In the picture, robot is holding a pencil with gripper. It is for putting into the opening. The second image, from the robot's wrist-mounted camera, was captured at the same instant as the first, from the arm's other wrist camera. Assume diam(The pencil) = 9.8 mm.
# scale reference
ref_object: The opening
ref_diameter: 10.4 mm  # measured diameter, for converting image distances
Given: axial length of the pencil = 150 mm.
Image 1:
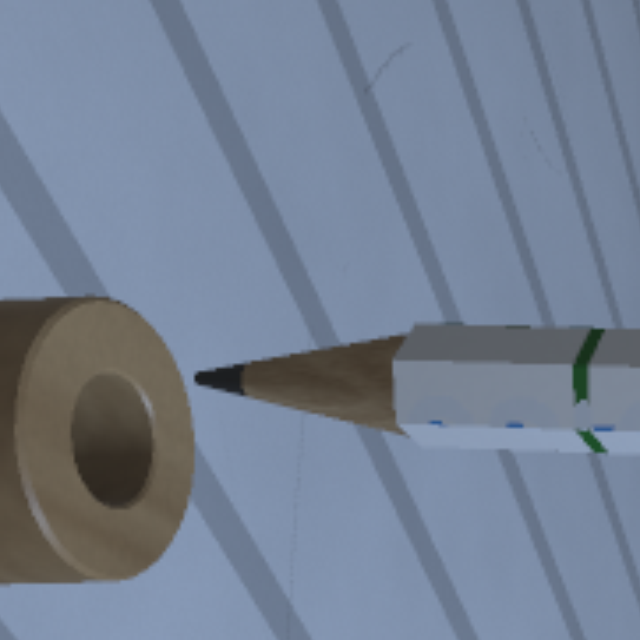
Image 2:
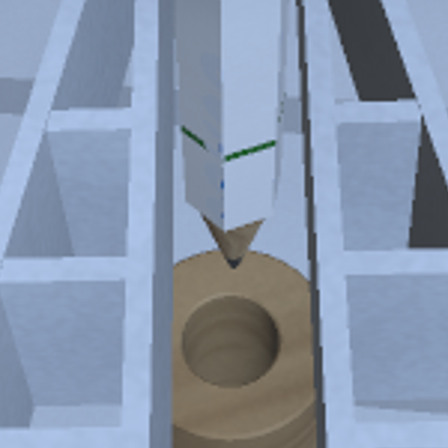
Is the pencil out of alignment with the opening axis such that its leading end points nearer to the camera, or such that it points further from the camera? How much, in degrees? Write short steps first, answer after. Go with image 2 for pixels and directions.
If it were straight, the pencil would be seen about 28° from end-on
It's seen about 24° from end-on
Its back end leans 28 - 24 = 4° nearer to the camera, so its leading end points further from the camera
Final answer: further, 4°
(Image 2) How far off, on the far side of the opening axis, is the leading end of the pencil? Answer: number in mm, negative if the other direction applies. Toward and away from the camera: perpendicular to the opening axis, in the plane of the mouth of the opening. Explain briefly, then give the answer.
Image 2: leading end at (234, 264), opening at (230, 338)
Image 1: leading end at (197, 378), opening at (116, 439)
Let g be the gap along the axis, d the offset away from image 2's camera, and s the offset to the right in image 2
s ≈ 1.0 mm
In image 2 it looks 7.8 mm out along the axis: 0.42 g + 0.91 d - 0.01 s = 7.8
In image 1 it looks 6.0 mm out along the axis: 0.84 g + 0.34 d + 0.42 s = 6.0
Solving: g = 3.9 mm, d = 6.8 mm
Final answer: +6.8
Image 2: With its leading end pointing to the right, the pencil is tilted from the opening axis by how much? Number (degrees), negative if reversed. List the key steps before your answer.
Leading end at (234, 264)
30 mm back along its center line: (233, 129)
If it were straight, that would be at (224, 112)
The difference has a component of 7.8 px to the right
At about 10.92 px/mm, that's 7.8 / 10.92 = 0.7 mm
Its back end leans asin(0.7 / 30) = 1° that way, so its leading end points to the left
Final answer: -1
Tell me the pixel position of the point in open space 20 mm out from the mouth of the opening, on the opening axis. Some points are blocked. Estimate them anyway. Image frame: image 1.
(364, 431)
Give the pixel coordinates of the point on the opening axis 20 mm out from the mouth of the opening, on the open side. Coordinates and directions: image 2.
(223, 249)
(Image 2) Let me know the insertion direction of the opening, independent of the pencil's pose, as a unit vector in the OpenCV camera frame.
[0.06, 0.59, 0.81]
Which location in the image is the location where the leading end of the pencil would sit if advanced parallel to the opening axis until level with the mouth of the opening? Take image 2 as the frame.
(235, 281)
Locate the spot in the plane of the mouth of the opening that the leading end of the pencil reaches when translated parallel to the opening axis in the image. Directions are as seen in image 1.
(150, 380)
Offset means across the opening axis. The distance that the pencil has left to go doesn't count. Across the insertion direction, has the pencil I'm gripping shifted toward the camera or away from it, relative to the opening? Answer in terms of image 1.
It has shifted away from the camera.
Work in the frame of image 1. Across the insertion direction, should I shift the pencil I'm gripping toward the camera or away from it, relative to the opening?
I should shift it toward the camera.
